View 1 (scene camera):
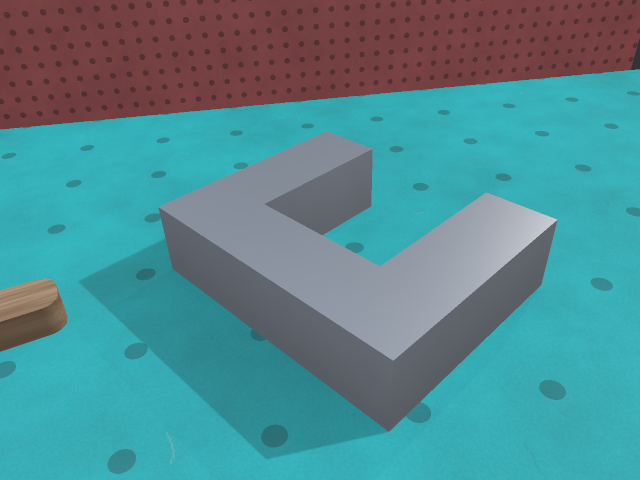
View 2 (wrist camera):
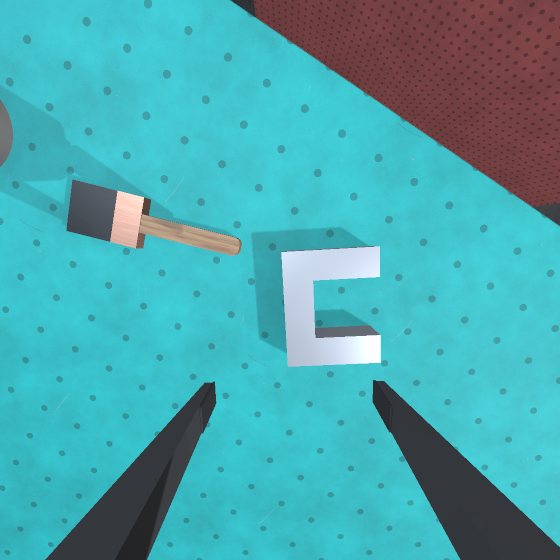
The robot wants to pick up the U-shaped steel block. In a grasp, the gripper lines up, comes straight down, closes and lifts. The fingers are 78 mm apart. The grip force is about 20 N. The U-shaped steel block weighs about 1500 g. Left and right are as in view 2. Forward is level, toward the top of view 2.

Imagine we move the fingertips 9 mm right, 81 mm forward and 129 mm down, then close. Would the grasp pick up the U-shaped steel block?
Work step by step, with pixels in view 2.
Open fingertips: (258, 236) and (339, 234)
Their height above the table: 14 mm
Way in: clear.
Between the pads: nothing. They close 7 mm to the side of it.
Answer: No

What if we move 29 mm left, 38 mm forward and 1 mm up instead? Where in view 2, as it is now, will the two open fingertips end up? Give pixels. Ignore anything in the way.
(151, 319) and (314, 316)

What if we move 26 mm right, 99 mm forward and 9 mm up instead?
(264, 180) and (460, 174)

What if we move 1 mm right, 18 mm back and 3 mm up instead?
(217, 428) and (374, 427)

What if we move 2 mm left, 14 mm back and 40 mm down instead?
(230, 376) and (348, 375)

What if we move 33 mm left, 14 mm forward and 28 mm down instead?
(173, 343) and (301, 342)

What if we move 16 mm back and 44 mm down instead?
(234, 376) and (349, 375)
